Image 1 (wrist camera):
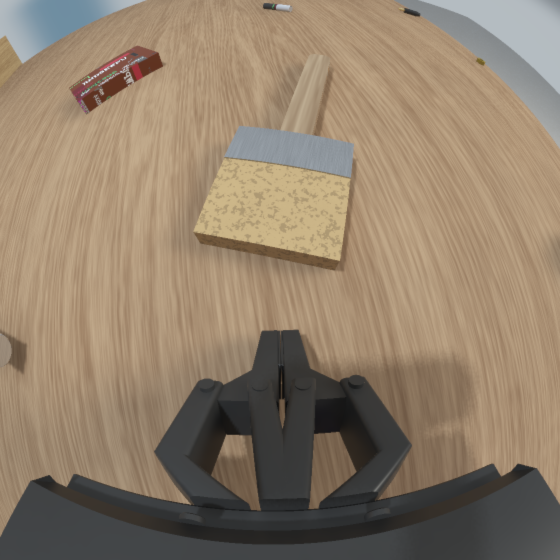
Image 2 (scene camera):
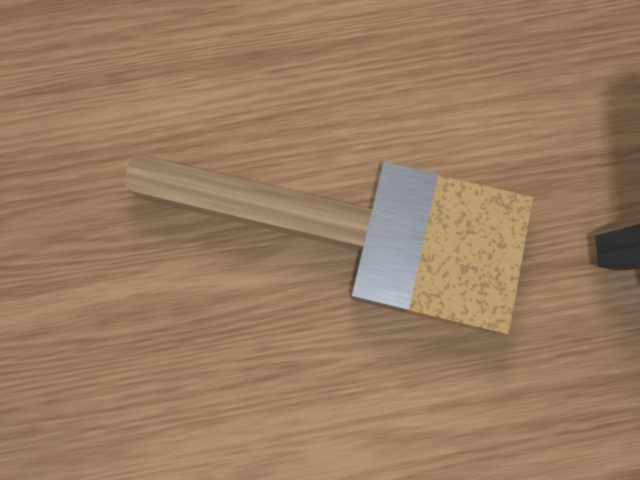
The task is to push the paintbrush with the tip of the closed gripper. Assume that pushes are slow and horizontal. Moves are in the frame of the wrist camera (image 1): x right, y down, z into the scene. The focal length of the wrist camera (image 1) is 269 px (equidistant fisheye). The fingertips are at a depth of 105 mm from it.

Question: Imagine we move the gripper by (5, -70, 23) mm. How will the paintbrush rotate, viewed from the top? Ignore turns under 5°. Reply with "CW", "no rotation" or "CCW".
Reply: no rotation
